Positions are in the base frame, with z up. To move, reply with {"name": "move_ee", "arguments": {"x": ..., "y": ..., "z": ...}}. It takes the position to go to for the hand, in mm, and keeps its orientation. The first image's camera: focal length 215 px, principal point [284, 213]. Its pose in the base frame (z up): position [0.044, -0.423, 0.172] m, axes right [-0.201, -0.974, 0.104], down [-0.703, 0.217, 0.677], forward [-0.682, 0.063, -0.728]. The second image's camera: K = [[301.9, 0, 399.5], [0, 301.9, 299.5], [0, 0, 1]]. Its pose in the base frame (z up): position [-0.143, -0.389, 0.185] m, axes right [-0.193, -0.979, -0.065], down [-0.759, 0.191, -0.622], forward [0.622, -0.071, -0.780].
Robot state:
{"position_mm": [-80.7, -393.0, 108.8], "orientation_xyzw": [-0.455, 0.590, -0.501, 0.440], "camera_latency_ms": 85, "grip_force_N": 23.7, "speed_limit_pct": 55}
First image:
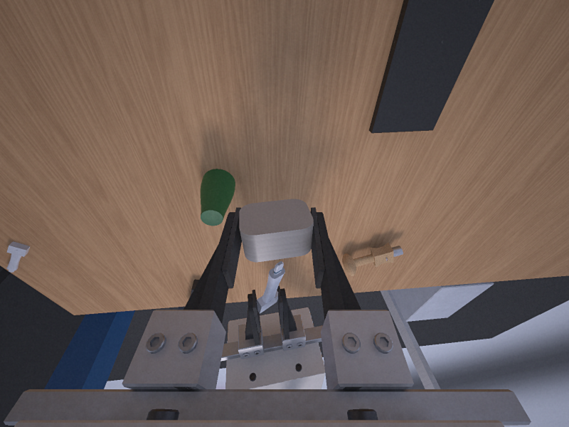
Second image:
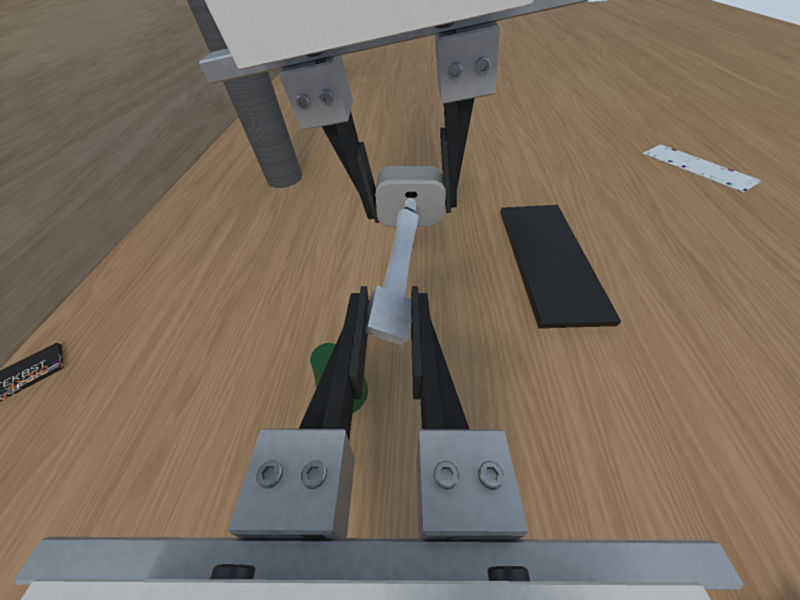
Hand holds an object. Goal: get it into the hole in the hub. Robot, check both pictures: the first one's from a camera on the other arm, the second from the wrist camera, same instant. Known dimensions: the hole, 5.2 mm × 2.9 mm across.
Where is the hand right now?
[-80.7, -393.0, 108.8]
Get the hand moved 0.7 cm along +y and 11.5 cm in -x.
{"name": "move_ee", "arguments": {"x": -195.7, "y": -386.0, "z": 108.8}}
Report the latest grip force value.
23.7 N
